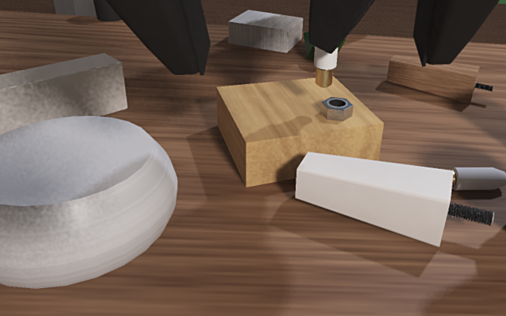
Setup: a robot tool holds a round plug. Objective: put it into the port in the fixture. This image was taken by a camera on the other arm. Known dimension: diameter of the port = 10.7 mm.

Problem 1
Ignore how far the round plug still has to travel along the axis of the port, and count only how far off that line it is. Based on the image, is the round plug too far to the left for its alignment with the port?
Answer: Yes

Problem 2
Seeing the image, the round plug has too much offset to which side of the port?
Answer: The left
